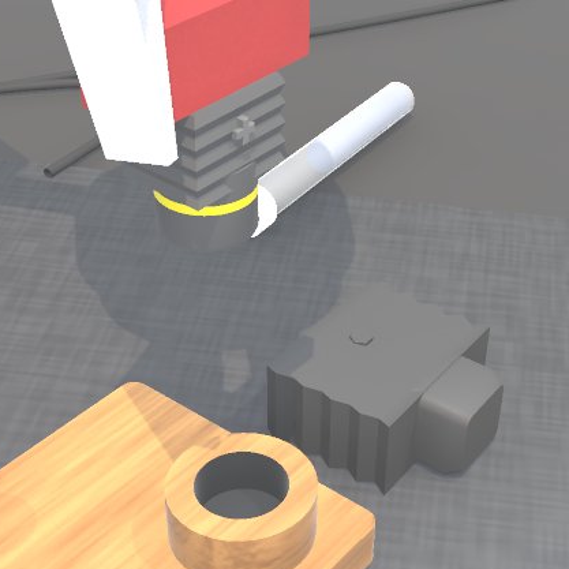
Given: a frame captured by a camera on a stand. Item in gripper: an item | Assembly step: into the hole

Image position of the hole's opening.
[241, 484]

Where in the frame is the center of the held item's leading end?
[207, 224]

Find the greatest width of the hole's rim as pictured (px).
96 px

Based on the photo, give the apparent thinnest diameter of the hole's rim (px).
67 px

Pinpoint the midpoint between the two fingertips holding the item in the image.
[201, 104]

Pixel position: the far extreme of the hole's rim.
[240, 451]

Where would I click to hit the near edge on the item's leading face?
[208, 251]

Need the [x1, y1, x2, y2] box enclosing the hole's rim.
[193, 451, 289, 519]

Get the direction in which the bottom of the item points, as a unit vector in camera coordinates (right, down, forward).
[-0.07, 0.78, 0.62]

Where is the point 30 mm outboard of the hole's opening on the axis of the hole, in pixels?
[238, 374]

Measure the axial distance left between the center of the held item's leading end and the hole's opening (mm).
66.5 mm

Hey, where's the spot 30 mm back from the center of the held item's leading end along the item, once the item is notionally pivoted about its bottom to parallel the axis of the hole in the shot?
[200, 63]

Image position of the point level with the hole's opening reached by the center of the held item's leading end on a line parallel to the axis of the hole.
[219, 496]

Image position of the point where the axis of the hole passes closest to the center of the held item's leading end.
[234, 214]

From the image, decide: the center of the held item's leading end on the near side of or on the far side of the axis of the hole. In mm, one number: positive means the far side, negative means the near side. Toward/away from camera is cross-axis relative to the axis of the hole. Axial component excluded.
-3.1

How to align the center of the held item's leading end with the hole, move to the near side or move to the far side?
far side
